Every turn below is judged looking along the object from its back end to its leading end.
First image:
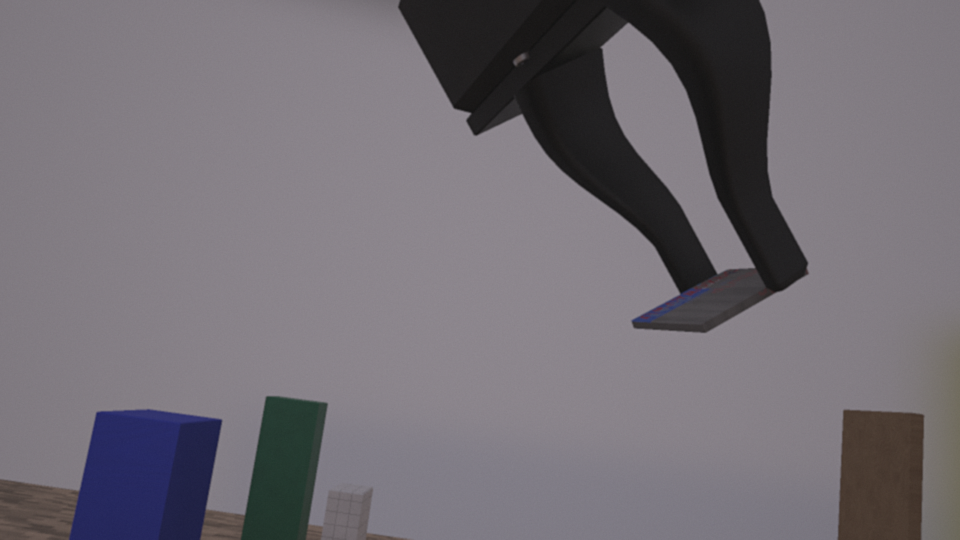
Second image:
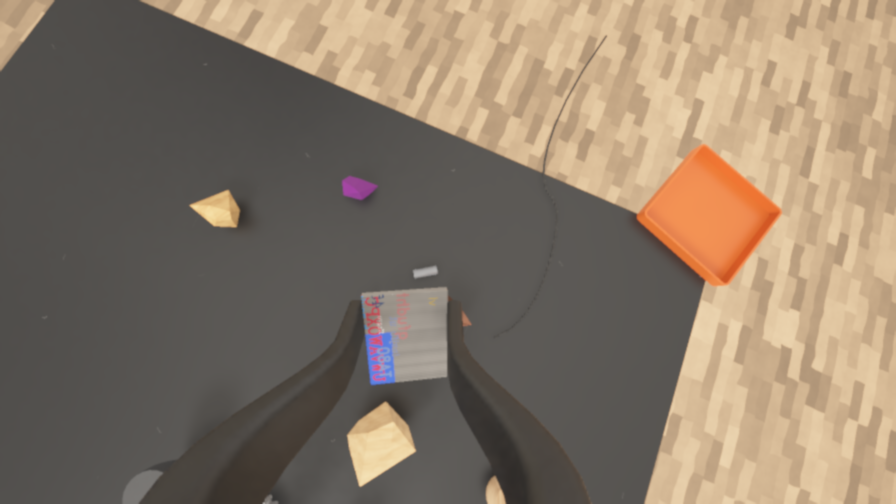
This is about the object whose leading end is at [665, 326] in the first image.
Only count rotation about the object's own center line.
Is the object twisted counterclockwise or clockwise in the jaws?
counterclockwise
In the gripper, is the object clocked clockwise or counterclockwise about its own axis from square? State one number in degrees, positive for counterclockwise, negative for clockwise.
8
